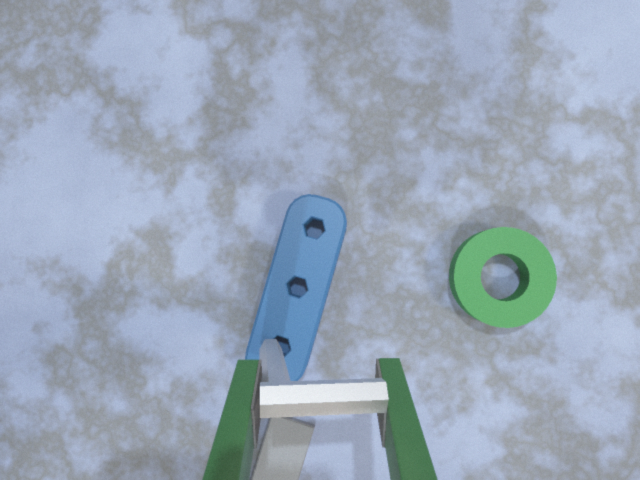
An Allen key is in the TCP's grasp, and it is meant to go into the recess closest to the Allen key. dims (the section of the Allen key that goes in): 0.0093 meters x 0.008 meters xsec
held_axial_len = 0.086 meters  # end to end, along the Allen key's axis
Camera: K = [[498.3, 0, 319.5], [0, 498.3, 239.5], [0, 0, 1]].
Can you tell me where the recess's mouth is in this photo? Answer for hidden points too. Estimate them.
(279, 346)

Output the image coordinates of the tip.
(270, 348)

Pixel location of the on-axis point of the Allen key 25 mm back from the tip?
(272, 359)

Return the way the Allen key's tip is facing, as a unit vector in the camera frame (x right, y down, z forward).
[-0.12, 0.05, 0.99]

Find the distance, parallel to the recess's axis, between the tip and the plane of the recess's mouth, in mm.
Hard to tell when looking along the axis: about 0 to 7 mm. A side view would settle it.

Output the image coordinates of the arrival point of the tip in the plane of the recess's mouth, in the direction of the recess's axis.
(270, 348)

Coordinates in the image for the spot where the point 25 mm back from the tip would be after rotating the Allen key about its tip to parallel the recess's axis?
(259, 359)

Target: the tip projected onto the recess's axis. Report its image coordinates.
(279, 347)

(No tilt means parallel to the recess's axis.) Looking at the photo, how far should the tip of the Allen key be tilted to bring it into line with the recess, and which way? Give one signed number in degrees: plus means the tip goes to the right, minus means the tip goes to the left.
11°

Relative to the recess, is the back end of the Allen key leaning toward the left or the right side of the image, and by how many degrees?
Toward the right side, 11 degrees

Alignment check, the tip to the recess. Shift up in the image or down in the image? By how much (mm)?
0.5 mm up

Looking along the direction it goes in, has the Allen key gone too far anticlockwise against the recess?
Yes

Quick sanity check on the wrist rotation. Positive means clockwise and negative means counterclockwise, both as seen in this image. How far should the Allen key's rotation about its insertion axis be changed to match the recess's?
16°
